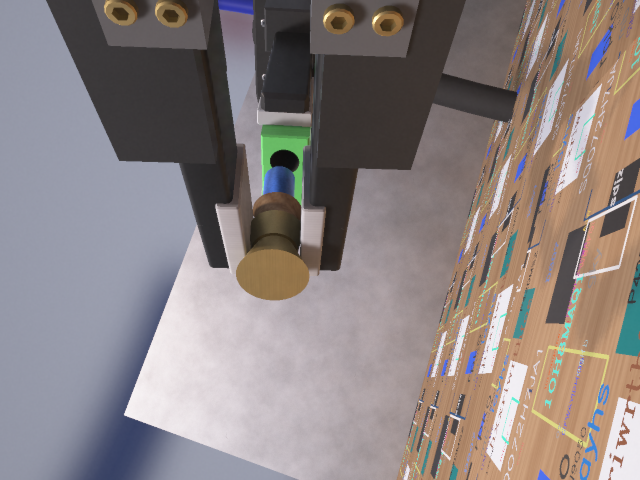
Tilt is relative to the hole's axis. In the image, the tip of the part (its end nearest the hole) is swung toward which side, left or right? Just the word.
left
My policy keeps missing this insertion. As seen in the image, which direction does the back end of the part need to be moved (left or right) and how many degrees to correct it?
Left, 2.1 degrees
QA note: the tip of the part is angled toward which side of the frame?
Left
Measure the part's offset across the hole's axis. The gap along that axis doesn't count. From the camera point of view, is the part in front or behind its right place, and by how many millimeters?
In front, 8 mm
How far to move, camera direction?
8 mm away from the camera.
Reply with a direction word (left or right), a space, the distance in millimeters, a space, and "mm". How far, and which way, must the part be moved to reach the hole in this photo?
right 1 mm
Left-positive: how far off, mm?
1 mm
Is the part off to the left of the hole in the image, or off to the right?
It's off to the left.
